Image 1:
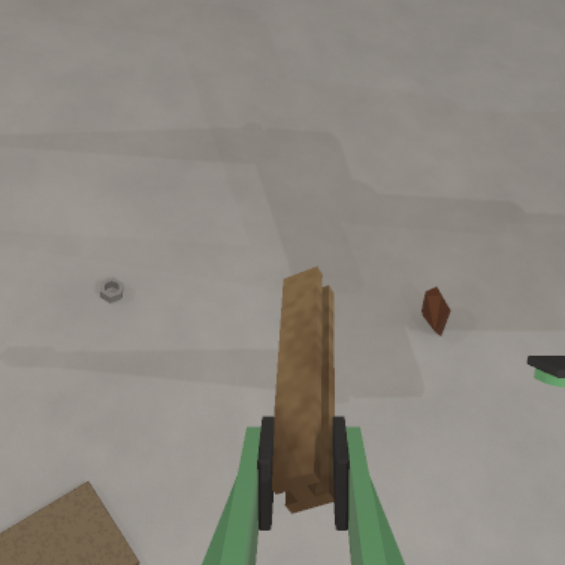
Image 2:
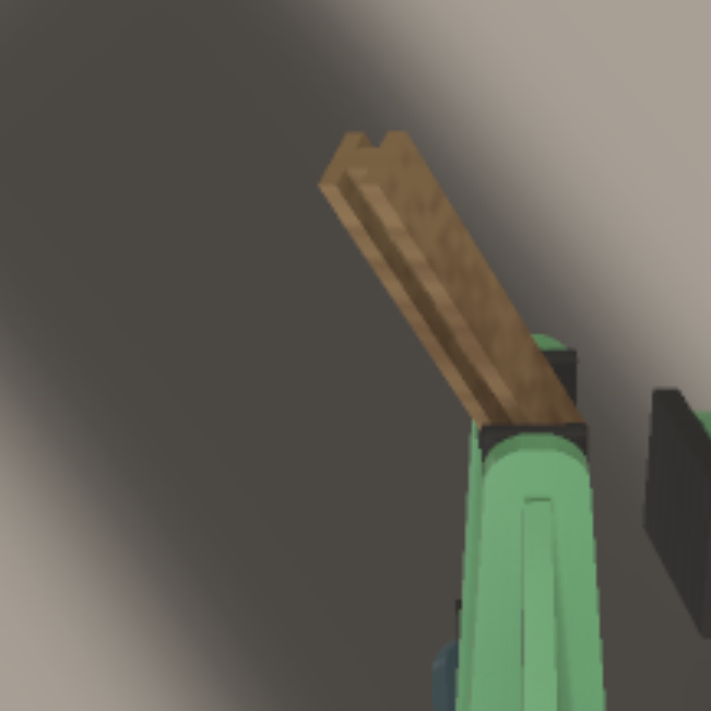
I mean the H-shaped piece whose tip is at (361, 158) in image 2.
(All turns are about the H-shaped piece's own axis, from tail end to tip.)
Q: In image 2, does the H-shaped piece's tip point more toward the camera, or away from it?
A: Toward

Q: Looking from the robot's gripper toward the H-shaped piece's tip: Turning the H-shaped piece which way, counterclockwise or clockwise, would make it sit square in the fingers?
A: Clockwise

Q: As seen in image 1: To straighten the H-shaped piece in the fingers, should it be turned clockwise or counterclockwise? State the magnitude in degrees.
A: Clockwise, 26.4°
